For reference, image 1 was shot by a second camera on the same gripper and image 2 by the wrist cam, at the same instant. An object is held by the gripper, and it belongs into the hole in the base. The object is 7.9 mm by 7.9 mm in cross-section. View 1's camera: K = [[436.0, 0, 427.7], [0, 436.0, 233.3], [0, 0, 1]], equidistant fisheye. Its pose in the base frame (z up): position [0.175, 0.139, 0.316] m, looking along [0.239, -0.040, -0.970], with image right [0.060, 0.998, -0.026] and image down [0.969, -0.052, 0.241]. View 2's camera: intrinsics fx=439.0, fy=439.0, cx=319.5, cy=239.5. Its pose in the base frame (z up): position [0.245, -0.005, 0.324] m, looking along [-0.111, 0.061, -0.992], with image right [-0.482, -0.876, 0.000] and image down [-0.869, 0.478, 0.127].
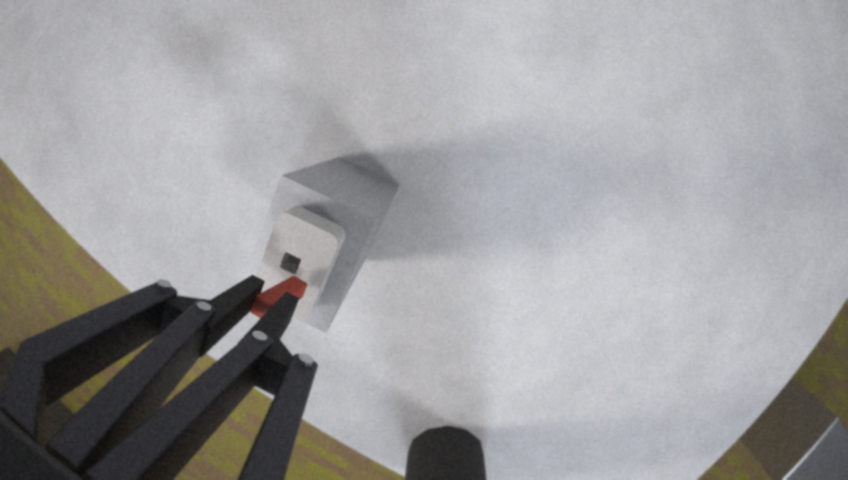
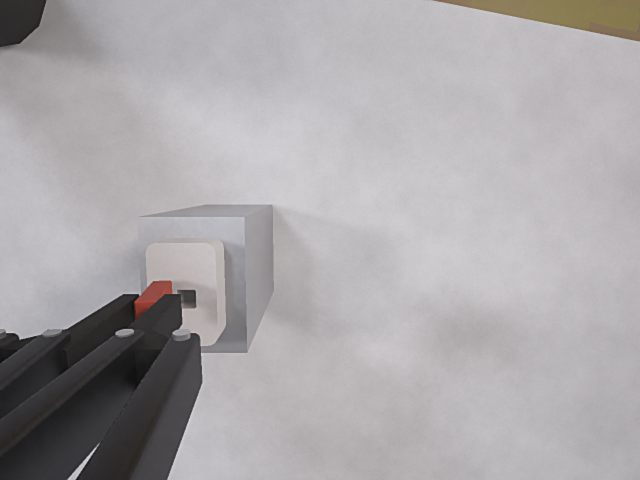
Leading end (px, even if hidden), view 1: (298, 286)
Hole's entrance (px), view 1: (290, 263)
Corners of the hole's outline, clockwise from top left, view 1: (285, 251), (301, 259), (295, 275), (279, 267)
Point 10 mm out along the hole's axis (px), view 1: (283, 270)
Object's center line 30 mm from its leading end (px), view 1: (263, 307)
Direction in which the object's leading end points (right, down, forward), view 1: [0.18, -0.16, 0.97]
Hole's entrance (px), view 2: (186, 299)
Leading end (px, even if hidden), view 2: (162, 289)
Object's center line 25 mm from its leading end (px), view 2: (150, 306)
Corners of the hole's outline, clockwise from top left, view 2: (176, 290), (195, 290), (196, 308), (177, 308)
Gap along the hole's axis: 5.7 mm
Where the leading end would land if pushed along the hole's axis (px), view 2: (167, 286)
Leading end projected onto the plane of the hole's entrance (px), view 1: (302, 281)

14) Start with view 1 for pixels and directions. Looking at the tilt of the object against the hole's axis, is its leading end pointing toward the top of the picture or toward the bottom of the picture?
Down

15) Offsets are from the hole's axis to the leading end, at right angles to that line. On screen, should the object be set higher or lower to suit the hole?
higher

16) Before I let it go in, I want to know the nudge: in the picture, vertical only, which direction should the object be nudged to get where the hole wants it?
Up

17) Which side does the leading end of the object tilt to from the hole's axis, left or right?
Right

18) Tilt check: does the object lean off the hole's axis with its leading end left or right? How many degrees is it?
Right, 9°

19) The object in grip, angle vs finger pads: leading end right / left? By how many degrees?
Right, 10°

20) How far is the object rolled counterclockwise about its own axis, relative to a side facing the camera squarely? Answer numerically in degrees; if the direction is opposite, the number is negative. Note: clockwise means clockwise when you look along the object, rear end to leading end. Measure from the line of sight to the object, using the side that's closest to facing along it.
33

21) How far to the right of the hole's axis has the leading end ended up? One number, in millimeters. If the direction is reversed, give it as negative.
4.8
